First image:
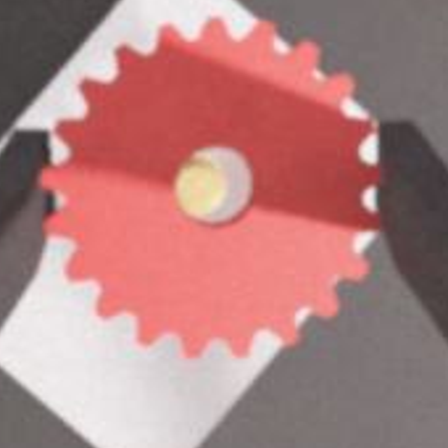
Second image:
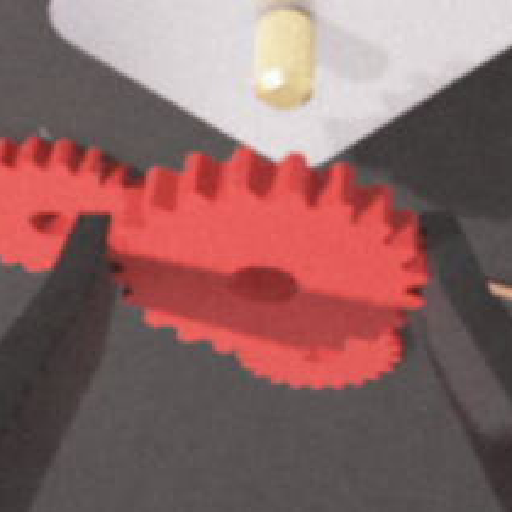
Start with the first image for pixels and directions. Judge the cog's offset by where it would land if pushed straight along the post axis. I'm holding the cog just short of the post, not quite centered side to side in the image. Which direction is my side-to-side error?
Rightward.

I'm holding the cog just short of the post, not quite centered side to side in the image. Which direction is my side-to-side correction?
Leftward.

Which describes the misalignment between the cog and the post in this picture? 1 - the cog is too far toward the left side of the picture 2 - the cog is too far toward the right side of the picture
2

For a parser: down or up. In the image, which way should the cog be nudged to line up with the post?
down

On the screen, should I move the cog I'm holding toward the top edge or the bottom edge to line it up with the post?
bottom

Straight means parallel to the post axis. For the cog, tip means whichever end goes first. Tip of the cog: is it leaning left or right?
Left.
